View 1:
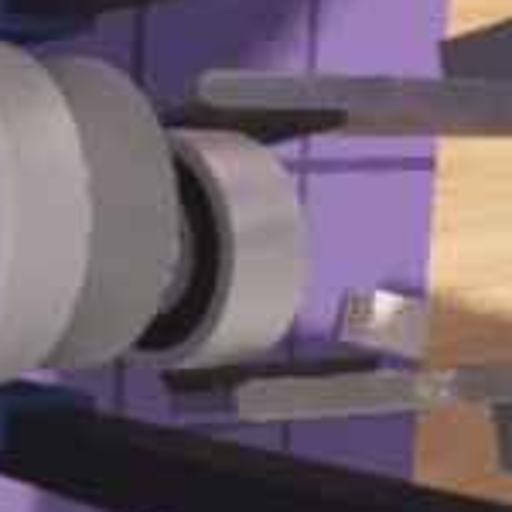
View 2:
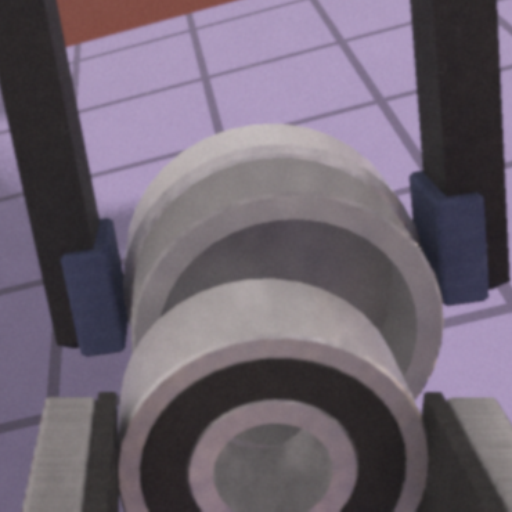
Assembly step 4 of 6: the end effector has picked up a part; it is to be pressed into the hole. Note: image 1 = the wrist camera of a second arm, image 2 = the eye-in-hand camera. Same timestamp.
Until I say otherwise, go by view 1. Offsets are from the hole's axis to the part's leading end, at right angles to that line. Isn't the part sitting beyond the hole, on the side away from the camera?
Yes
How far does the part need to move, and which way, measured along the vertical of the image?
4.8 mm toward the top
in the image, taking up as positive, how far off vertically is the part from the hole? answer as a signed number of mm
-4.8 mm
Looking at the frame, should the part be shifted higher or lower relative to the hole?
Higher
